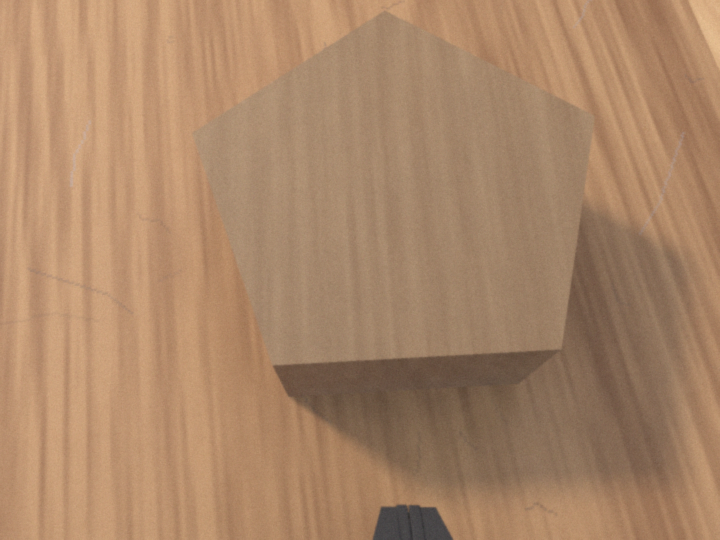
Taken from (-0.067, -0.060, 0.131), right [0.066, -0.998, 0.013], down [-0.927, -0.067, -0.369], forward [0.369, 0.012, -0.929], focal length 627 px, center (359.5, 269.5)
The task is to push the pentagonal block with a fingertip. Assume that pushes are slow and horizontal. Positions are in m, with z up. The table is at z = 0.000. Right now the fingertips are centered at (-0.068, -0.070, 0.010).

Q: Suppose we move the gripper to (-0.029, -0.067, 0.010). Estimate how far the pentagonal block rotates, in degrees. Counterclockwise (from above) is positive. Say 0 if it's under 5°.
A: 0
